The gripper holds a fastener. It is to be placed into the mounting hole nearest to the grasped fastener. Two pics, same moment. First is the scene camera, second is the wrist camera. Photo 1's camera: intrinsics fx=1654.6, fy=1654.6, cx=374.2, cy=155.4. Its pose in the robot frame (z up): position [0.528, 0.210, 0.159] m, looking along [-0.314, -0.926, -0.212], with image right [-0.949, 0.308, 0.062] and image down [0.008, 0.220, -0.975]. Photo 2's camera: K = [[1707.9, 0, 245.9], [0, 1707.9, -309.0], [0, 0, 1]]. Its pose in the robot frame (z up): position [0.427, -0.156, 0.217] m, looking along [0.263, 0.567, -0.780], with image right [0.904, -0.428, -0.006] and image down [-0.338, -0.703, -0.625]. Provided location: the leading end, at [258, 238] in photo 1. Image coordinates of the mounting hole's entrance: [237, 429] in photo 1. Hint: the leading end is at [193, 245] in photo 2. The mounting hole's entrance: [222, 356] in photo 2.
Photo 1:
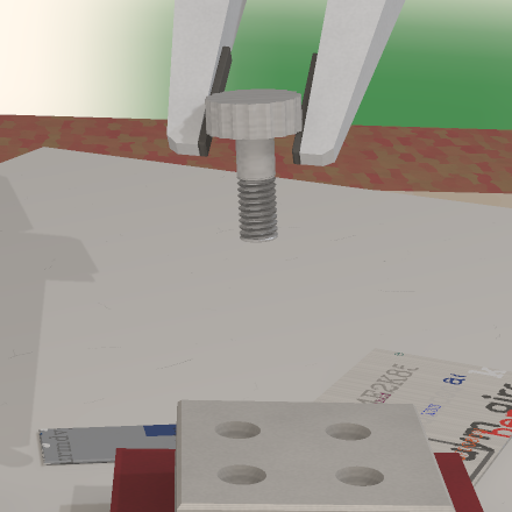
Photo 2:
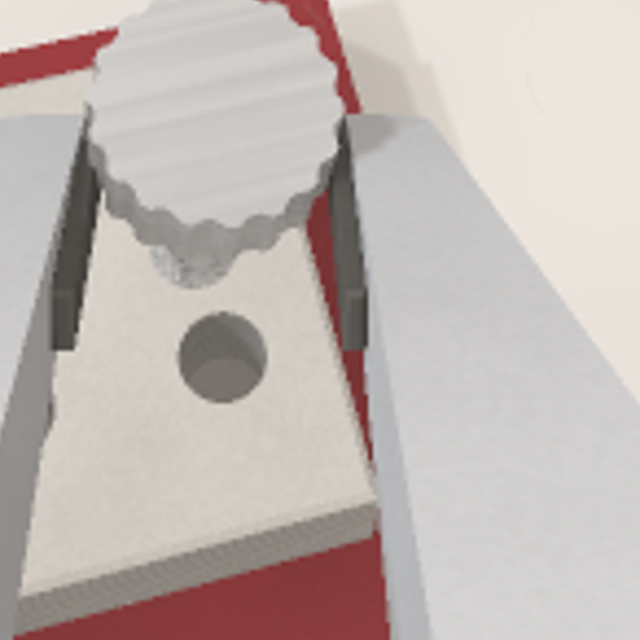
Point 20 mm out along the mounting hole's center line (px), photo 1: [242, 337]
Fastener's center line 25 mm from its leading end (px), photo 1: [253, 116]
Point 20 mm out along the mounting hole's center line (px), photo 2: [219, 291]
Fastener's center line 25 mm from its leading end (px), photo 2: [212, 124]
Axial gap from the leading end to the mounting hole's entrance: 40.3 mm
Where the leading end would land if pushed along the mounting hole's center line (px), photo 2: [204, 387]
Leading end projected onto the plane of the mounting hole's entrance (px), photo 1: [249, 425]
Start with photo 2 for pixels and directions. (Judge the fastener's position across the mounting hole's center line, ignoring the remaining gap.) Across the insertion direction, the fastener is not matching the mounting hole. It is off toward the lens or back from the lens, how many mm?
Toward the lens, 3.0 mm.
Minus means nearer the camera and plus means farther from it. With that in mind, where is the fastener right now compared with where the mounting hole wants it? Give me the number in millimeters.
-3.0 mm
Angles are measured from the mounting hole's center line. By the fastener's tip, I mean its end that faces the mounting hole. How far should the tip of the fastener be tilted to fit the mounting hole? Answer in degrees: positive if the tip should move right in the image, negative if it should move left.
+5°
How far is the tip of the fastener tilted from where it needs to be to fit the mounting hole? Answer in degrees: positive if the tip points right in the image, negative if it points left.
-5°
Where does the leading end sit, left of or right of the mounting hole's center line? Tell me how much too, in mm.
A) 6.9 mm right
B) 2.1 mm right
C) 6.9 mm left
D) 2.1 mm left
D
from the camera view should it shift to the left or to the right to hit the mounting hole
to the right
